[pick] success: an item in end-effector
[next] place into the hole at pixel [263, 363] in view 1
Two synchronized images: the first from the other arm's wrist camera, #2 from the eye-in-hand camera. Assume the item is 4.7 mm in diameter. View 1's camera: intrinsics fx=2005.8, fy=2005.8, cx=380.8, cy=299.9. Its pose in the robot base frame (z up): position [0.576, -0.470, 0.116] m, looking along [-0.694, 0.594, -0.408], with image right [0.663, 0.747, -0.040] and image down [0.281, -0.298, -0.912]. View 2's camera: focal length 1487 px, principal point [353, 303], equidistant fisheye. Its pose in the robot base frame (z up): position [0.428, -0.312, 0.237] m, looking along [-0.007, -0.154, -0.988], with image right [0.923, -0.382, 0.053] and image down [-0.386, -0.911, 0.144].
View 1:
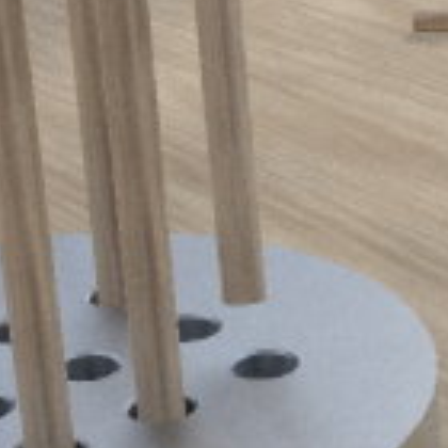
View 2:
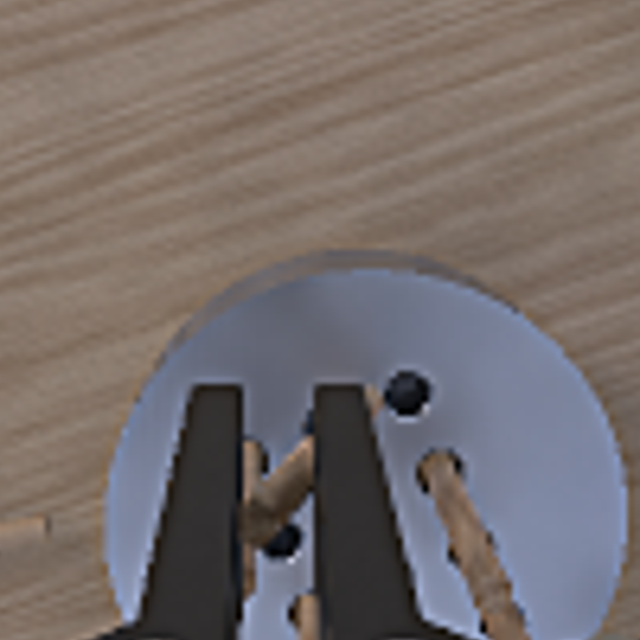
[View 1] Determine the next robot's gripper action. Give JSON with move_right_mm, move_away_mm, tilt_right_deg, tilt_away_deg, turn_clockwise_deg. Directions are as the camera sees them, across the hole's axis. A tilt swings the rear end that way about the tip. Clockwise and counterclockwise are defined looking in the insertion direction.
{"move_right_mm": 1.5, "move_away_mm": -5.9, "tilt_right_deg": 1, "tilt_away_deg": -13, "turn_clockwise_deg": 0}
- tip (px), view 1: [244, 300]
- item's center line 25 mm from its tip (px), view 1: [222, 58]
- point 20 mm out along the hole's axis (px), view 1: [250, 179]
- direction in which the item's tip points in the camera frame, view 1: [0.07, 0.98, 0.20]
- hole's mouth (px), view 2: [407, 395]
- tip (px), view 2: [367, 402]
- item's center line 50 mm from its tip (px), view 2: [295, 479]
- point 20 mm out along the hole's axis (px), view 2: [421, 426]
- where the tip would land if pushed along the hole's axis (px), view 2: [365, 395]
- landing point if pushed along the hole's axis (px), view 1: [247, 340]
